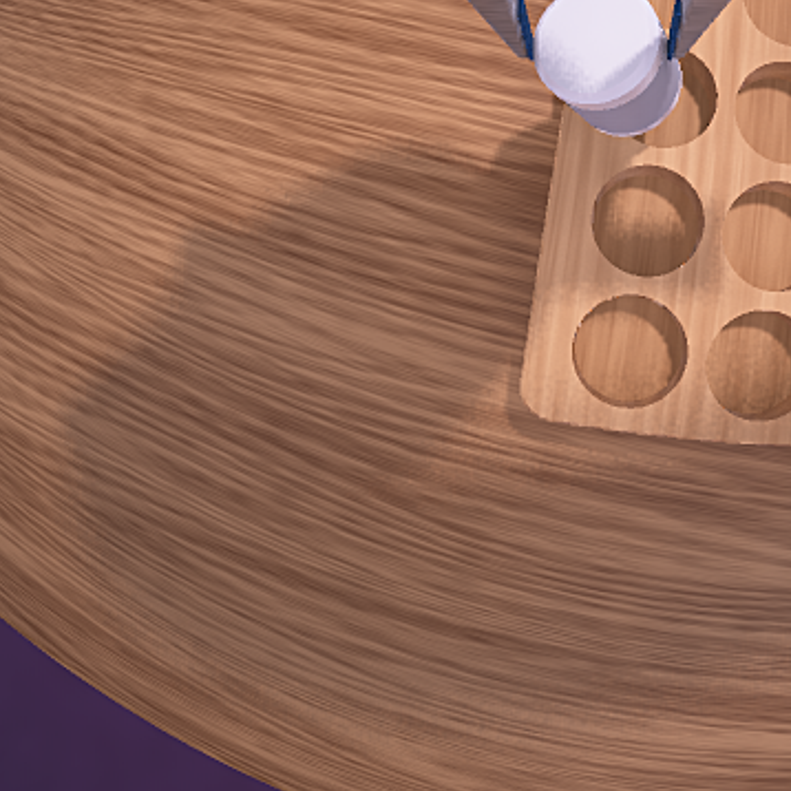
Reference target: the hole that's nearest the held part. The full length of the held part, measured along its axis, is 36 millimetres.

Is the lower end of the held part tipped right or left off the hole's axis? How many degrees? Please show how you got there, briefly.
Lower end at x=628, y=84
30 mm back along its center line: x=598, y=45
If it were straight, that would be at x=632, y=42
The difference has a component of 32.4 px left
At about 4.32 px/mm, that's 32.4 / 4.32 = 7.5 mm
Its top leans asin(7.5 / 30) = 14° that way, so its lower end points right
Answer: right, 14°
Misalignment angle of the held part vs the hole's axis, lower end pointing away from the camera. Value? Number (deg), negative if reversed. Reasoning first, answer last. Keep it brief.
Lower end at x=628, y=84
30 mm back along its center line: x=598, y=45
If it were straight, that would be at x=632, y=42
The difference has a component of 6.9 px closer to the camera
At about 4.01 px/mm, that's 6.9 / 4.01 = 1.7 mm
Its top leans asin(1.7 / 30) = 3° that way, so its lower end points farther from the camera
Answer: 3
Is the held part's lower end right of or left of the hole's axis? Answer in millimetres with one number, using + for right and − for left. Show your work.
Lower end at x=628, y=84, hole at x=663, y=95
Gap along the axis ≈ 11.2 mm
Pushed straight in, it lands at x=627, y=96
Its miss has a component of 35.8 px left
Scale that way ≈ 3.47 px/mm
Offset = 35.8 / 3.47 = 10.3 mm
Answer: -10.3
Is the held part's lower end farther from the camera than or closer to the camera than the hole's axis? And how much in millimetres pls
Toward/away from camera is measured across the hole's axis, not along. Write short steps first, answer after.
Lower end at x=628, y=84, hole at x=663, y=95
Gap along the axis ≈ 11.2 mm
Pushed straight in, it lands at x=627, y=96
Its miss has a component of 7.9 px closer to the camera
Scale that way ≈ 3.31 px/mm
Offset = 7.9 / 3.31 = 2.4 mm
Answer: closer, 2.4 mm
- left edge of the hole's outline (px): x=610, y=85
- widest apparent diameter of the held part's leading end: 96 px
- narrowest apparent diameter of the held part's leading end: 88 px
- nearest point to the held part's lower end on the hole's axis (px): x=667, y=82
